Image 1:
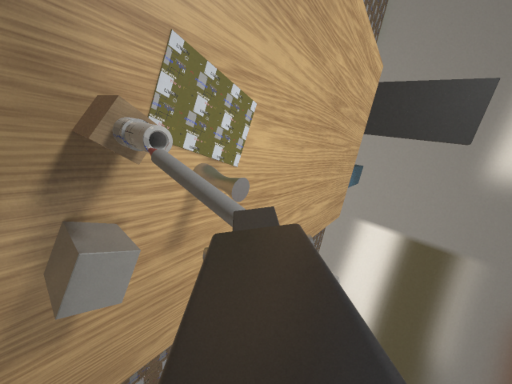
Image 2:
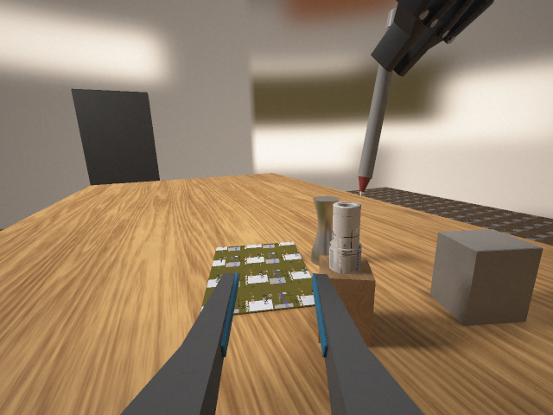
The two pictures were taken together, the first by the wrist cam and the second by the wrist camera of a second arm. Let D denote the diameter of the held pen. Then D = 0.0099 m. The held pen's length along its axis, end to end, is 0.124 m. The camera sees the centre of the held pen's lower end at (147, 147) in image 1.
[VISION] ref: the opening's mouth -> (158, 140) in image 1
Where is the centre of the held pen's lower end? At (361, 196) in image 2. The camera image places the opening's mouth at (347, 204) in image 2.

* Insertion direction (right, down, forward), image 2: [0.02, 0.97, 0.24]
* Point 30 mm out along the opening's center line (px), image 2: (348, 163)
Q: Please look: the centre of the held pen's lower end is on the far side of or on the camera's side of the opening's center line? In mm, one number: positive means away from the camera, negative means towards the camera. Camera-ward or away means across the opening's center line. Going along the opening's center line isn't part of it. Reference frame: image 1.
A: -8.9
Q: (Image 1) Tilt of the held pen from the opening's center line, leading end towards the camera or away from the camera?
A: Towards
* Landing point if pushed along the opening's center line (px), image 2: (360, 206)
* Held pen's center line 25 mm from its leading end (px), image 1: (170, 165)
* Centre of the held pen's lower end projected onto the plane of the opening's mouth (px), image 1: (142, 146)
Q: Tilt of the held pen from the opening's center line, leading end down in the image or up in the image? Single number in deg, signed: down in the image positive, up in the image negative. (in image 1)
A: -12
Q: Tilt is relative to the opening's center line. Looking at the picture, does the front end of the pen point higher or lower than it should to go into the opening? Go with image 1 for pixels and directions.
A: higher
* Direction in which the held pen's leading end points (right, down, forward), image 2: [-0.17, 0.98, 0.08]
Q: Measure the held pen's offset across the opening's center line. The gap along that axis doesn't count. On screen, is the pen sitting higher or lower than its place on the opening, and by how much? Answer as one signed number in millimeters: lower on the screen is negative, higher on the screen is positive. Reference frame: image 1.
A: -6.4 mm
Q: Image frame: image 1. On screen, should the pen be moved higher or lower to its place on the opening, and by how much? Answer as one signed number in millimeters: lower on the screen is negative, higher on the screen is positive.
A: +6.4 mm
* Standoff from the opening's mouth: 7.3 mm
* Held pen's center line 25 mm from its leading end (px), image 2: (367, 161)
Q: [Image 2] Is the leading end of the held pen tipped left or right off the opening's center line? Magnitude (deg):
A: 8° left
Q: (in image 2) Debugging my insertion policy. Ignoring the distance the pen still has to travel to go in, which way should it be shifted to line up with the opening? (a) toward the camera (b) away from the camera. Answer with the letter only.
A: b
